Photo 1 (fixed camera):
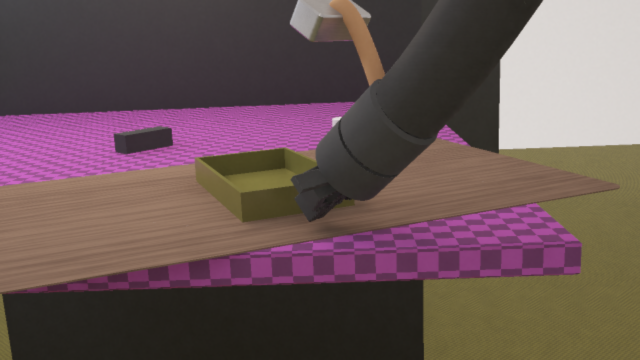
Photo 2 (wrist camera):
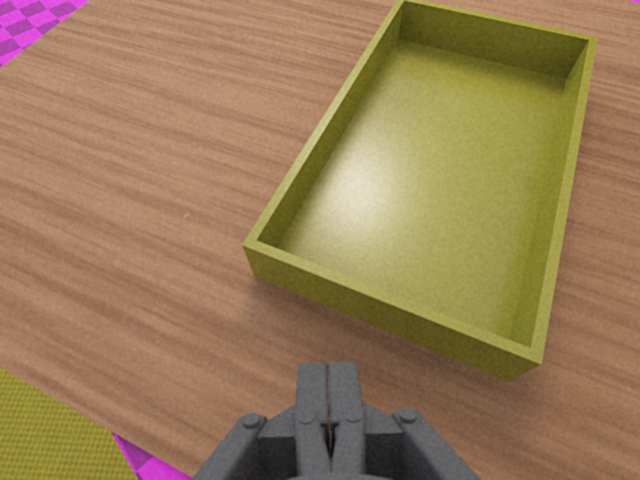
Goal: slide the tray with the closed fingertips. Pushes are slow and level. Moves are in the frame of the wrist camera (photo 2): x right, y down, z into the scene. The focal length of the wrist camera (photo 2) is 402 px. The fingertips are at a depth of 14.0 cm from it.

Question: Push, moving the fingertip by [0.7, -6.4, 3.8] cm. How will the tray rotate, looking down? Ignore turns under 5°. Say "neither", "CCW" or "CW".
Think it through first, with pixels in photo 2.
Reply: The push goes from [328, 393] to [343, 216].
In photo 2, it goes mostly up.
The center of mass is at [439, 153]. Projected to the push's height, it's at [442, 144].
The push's line passes left of the center of mass.
Pushing up, left of the center of mass, turns it clockwise.
Answer: CW

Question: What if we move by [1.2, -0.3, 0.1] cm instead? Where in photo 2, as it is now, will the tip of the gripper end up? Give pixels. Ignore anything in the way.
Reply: [363, 383]

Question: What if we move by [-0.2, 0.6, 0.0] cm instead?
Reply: [322, 410]

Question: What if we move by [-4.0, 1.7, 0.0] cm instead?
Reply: [214, 440]

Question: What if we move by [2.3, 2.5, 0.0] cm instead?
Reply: [395, 464]

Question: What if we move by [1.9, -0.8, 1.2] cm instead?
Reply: [378, 359]
